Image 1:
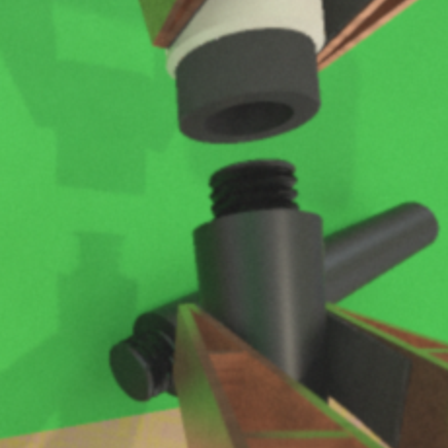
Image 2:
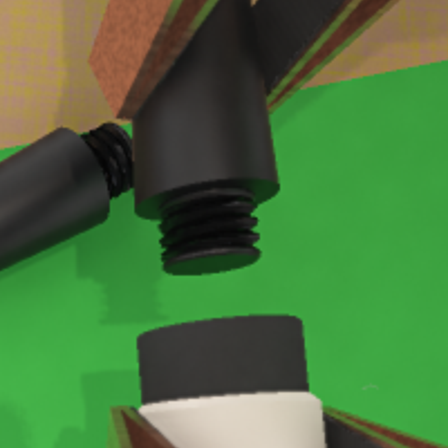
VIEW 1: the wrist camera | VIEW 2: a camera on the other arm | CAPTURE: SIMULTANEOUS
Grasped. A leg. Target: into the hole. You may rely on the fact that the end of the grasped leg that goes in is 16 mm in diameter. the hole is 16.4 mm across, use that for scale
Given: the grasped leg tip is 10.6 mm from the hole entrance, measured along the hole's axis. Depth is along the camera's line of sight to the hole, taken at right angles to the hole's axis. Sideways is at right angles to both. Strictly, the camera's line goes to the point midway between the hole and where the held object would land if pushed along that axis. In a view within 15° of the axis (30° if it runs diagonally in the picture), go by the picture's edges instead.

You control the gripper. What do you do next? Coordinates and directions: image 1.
It's lined up and straight, so push it straight in.
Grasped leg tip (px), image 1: (251, 172)
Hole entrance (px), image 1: (247, 119)
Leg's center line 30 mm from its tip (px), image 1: (262, 327)
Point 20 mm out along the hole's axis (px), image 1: (254, 219)
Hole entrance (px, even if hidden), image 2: (216, 328)
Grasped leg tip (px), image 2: (210, 265)
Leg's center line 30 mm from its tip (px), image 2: (195, 90)
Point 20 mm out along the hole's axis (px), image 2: (205, 210)
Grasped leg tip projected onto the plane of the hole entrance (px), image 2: (216, 328)
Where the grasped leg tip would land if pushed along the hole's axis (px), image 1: (247, 119)
